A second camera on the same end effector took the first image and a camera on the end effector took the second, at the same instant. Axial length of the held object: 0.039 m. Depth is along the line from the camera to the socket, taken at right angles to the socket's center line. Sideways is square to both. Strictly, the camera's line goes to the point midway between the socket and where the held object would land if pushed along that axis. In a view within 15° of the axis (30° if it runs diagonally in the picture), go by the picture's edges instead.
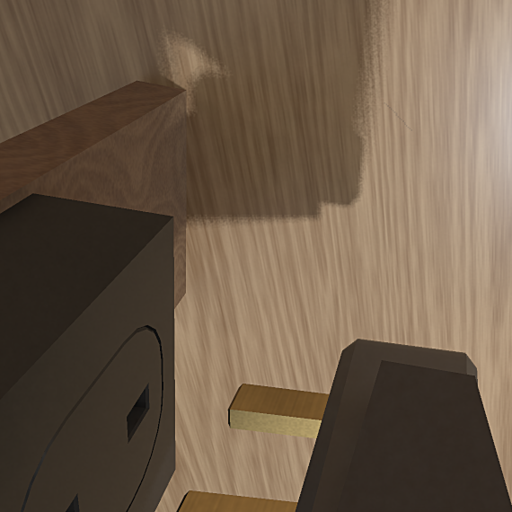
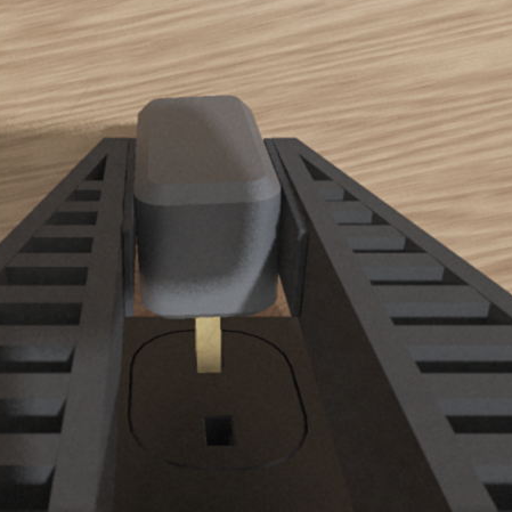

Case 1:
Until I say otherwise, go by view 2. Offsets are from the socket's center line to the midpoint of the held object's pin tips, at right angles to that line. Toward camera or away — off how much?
1.7 mm away from the camera.

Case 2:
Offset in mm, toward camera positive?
-1.7 mm

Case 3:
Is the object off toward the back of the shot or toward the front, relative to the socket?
Toward the back

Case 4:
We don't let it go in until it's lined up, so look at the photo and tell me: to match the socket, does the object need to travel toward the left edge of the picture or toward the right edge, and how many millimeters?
Toward the right edge, 2.4 mm

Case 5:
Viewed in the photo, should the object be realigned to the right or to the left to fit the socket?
Right

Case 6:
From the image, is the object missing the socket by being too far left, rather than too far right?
Yes

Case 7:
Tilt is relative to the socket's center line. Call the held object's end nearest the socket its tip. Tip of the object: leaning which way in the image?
Right

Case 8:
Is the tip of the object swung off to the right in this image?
Yes.

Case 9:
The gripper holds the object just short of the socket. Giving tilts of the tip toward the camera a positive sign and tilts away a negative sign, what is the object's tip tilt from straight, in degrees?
-2.8°

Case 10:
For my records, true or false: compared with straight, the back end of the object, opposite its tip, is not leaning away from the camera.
True

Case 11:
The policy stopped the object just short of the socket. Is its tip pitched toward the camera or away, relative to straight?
Its tip is pitched away from the camera.
